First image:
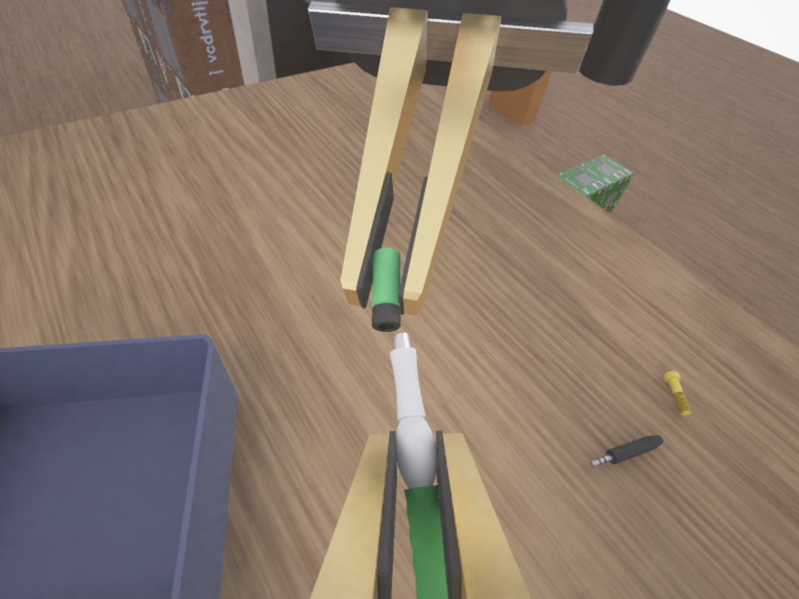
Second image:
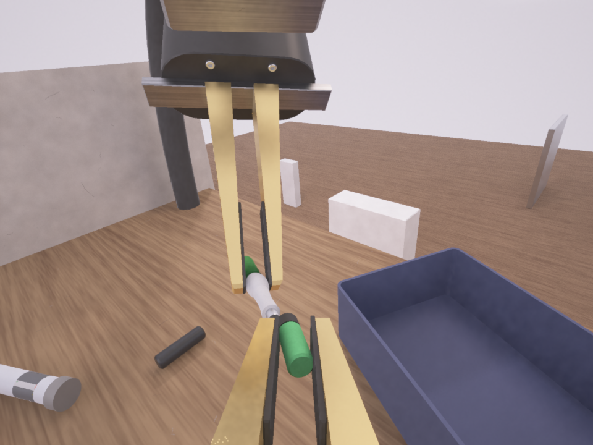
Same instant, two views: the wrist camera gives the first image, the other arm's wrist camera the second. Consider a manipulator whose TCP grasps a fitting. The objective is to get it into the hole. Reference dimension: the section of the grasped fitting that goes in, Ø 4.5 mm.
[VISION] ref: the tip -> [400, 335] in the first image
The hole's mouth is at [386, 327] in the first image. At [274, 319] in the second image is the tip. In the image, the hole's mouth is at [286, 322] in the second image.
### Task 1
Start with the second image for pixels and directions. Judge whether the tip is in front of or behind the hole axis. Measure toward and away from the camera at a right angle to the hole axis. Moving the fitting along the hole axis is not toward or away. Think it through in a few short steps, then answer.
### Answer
The second image: tip at [274, 319], hole at [286, 322]
The first image: tip at [400, 335], hole at [386, 327]
Let g be the gap along the axis, d the offset away from the second image's camera, and s the offset to the right in the second image
s ≈ -3.9 mm
In the second image it looks 2.5 mm out along the axis: 0.54 g - 0.84 d - 0.03 s = 2.5
In the first image it looks 2.3 mm out along the axis: 0.93 g + 0.36 d - 0.07 s = 2.3
Solving: g = 2.6 mm, d = -1.1 mm
Answer: in front
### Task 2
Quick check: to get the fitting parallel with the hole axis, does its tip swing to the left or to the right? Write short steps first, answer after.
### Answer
Tip at [274, 319]
50 mm back along its center line: [249, 269]
If it were straight, that would be at [260, 268]
The difference has a component of 11.1 px to the left
At about 1.98 px/mm, that's 11.1 / 1.98 = 5.6 mm
Its rear end leans asin(5.6 / 50) = 6° that way, so its tip points to the right
Answer: left
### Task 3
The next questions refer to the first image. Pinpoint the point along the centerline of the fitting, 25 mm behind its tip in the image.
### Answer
[413, 429]
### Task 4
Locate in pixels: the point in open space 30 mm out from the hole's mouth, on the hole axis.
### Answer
[385, 439]
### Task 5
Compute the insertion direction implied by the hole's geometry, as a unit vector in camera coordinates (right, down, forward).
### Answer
[0.00, -0.90, 0.43]
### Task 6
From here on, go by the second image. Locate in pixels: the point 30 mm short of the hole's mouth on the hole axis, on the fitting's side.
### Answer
[274, 287]
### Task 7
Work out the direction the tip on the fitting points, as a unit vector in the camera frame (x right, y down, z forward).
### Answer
[0.31, 0.22, -0.92]
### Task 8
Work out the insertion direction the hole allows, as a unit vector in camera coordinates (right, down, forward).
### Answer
[0.20, 0.23, -0.95]
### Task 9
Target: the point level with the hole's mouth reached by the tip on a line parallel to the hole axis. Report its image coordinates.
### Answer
[275, 323]
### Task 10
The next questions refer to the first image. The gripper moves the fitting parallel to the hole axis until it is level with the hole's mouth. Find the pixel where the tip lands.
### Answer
[400, 326]
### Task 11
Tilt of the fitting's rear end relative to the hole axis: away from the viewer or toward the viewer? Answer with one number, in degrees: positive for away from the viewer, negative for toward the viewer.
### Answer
0
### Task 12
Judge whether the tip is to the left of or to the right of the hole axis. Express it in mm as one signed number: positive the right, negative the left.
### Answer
4.0
